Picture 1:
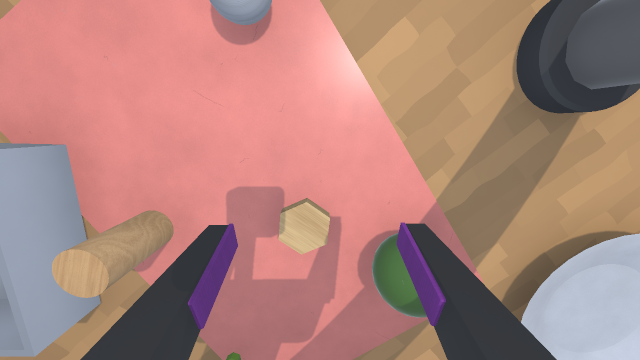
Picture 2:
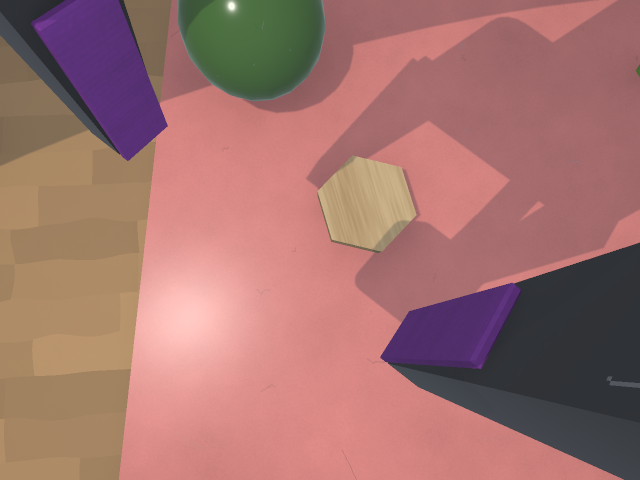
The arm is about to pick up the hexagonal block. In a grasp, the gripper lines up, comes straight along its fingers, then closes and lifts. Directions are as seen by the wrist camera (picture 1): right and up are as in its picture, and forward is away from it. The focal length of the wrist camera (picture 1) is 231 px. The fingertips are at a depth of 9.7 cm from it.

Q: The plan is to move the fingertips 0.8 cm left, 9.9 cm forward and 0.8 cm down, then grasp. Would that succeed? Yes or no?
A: Yes

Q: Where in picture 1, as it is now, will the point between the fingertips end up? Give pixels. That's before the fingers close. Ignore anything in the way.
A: [308, 216]
